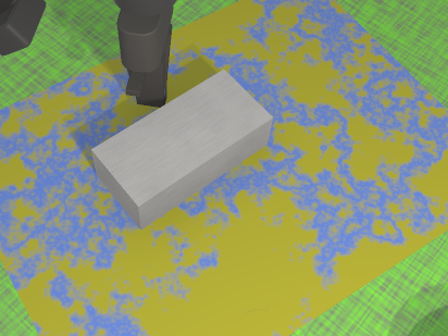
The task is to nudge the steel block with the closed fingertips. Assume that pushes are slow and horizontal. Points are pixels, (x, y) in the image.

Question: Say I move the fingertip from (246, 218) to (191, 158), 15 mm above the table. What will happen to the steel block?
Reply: It slides along with almost no turn.
